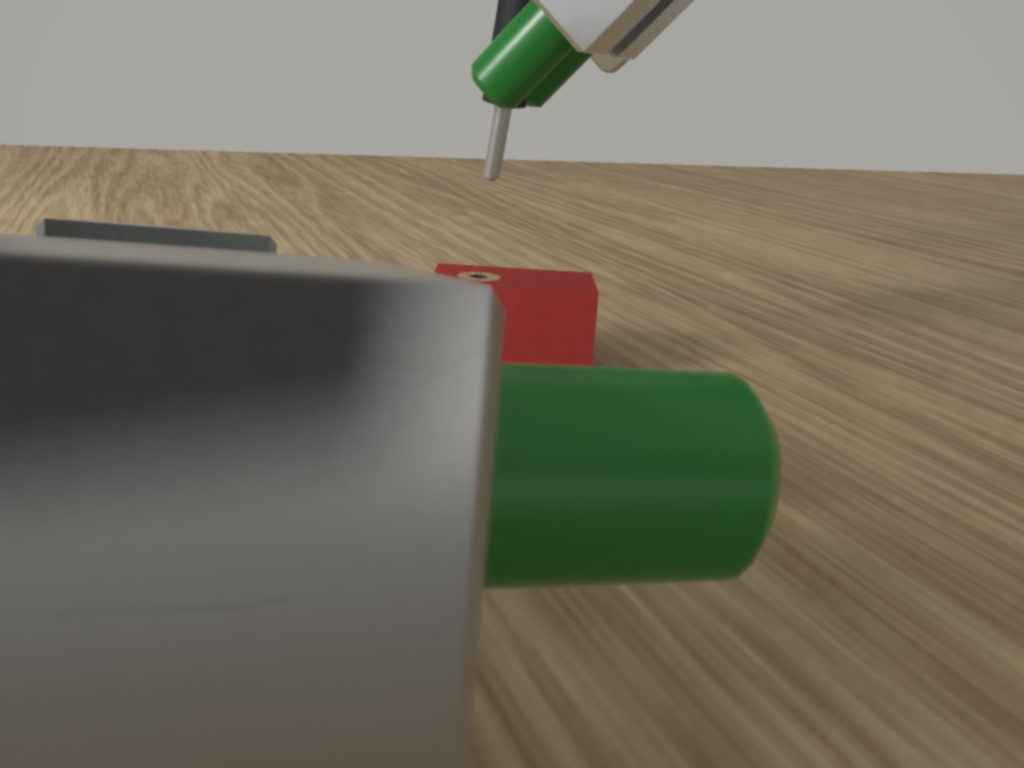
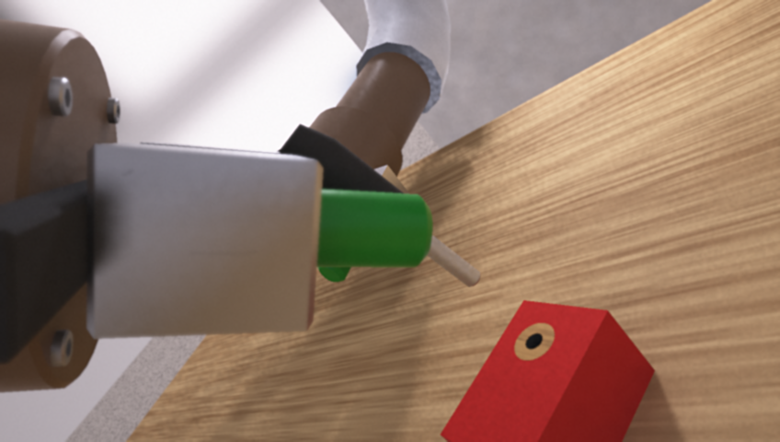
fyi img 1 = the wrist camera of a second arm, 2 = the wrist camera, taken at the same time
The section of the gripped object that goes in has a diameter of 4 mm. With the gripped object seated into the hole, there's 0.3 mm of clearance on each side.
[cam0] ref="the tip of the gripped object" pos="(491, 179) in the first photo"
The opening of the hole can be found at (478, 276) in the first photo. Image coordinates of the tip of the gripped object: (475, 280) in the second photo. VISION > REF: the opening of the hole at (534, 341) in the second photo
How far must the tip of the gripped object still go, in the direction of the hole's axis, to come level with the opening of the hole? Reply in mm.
23.2 mm
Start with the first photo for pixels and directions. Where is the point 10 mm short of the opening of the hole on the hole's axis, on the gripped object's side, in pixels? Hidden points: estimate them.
(481, 235)
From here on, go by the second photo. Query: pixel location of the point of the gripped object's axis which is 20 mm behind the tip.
(403, 224)
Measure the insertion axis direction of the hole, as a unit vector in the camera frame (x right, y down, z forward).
[0.64, 0.69, 0.33]
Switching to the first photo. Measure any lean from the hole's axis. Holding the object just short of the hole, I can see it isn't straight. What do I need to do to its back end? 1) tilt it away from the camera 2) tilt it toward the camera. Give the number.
1
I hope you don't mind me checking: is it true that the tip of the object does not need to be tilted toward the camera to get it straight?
No
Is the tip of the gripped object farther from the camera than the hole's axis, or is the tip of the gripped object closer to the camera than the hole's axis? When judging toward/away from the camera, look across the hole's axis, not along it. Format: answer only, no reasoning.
Farther
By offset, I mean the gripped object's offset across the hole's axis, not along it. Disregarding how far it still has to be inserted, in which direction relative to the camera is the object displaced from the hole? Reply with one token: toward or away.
away
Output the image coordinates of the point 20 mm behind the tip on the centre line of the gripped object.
(505, 93)
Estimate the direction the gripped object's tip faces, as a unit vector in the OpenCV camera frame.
[-0.17, 0.89, 0.43]
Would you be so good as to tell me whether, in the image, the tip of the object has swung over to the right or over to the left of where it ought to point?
It has swung 6.5° over to the left.
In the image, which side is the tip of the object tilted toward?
Left
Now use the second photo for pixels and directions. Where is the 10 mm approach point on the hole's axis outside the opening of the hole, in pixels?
(509, 313)
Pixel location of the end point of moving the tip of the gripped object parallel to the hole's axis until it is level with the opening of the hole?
(535, 348)
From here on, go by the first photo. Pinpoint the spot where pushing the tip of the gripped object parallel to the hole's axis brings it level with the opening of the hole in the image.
(485, 275)
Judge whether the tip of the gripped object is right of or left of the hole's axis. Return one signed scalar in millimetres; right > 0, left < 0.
1.6
